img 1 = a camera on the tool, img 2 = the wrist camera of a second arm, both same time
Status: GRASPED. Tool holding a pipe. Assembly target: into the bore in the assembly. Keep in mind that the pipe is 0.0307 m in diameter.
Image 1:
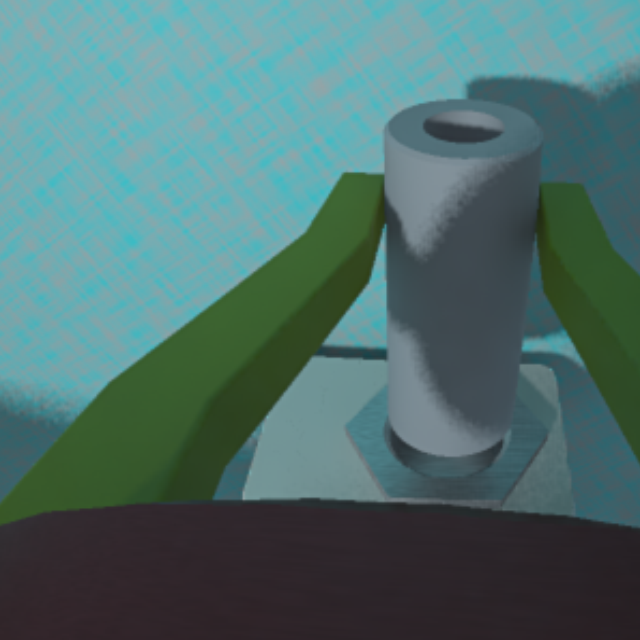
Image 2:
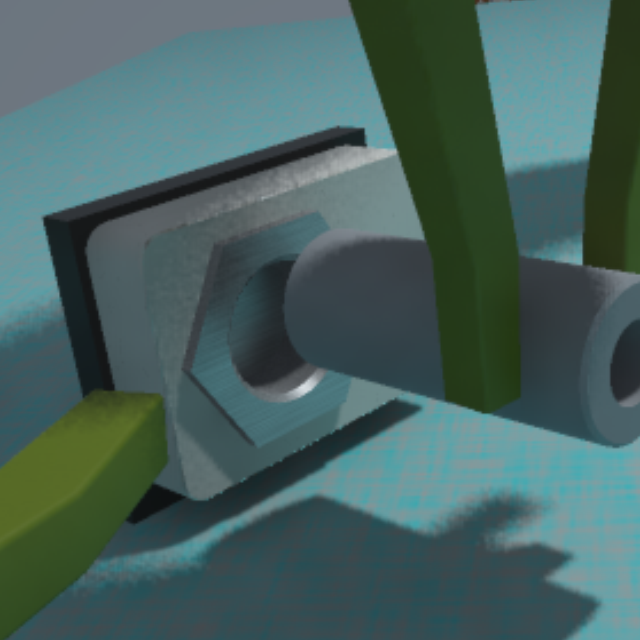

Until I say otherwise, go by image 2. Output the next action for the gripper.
Shift the pipe 0.90 cm toward the bottom of the picture and 0.53 cm further from the camera. Then slide it straight in.
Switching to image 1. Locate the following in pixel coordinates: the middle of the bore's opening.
(447, 430)
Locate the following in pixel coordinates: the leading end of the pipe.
(450, 410)
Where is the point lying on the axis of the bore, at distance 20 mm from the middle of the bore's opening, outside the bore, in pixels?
(450, 377)
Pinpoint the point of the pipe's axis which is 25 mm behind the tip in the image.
(455, 332)
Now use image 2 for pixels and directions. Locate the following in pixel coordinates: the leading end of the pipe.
(337, 298)
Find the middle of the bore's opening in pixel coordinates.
(288, 328)
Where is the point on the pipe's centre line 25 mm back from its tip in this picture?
(423, 317)
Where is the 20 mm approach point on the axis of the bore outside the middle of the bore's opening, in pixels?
(349, 344)
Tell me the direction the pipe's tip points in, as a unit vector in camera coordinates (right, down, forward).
[-0.73, -0.16, 0.66]
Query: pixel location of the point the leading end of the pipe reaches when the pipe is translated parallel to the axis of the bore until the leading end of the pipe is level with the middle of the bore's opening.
(280, 286)
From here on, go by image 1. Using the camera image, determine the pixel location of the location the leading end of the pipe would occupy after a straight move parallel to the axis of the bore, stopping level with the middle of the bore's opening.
(447, 458)
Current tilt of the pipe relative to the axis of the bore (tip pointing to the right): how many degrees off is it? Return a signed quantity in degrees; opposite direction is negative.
0
